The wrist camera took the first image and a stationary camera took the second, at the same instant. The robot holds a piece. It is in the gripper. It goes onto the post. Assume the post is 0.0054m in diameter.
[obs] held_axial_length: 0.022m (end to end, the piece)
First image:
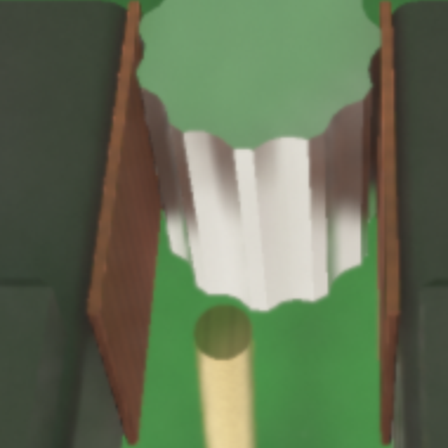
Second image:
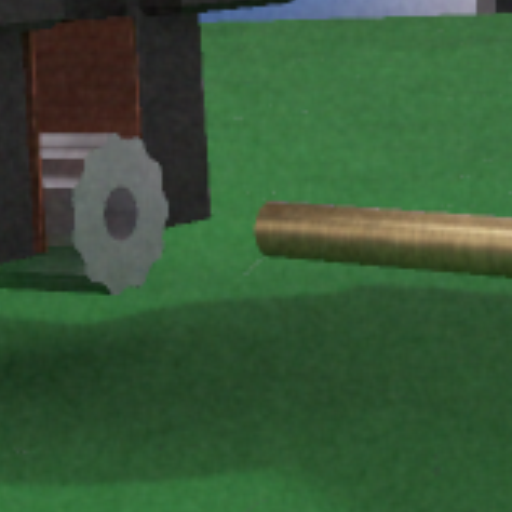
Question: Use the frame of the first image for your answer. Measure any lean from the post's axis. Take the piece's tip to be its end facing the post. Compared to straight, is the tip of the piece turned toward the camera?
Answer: Yes
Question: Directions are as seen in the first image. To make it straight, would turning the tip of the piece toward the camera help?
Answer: No
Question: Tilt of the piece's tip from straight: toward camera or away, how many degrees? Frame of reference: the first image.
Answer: Toward, 2°
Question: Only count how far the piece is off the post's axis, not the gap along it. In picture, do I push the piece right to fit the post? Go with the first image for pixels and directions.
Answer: No
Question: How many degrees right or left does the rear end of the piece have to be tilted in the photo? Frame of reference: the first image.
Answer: 2° right.
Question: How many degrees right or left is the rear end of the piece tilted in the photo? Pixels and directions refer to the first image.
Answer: 2° left.
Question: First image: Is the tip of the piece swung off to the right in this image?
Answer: Yes.
